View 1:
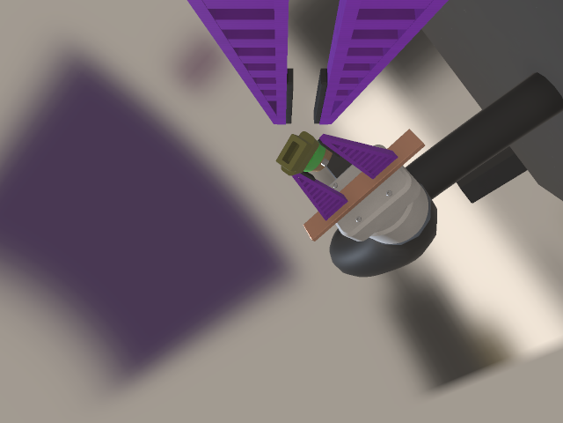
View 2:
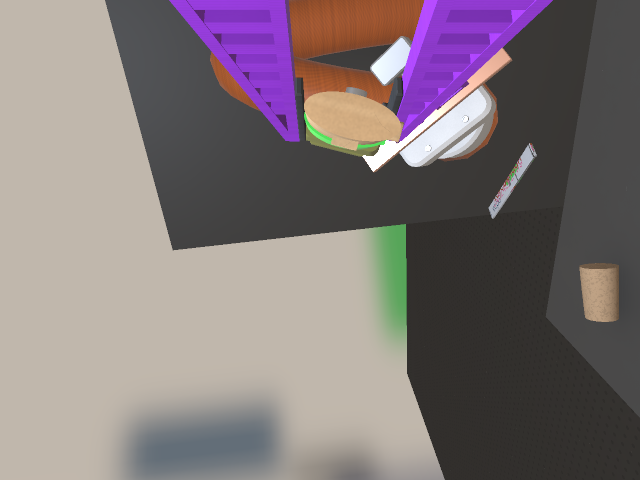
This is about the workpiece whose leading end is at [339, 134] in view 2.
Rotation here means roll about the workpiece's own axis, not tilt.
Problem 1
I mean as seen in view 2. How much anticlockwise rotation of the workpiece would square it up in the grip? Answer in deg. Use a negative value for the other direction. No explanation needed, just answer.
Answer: 14
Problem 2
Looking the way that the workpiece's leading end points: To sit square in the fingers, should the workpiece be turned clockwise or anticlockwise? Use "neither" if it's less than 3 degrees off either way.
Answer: Anticlockwise
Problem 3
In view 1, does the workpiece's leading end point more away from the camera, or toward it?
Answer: Toward
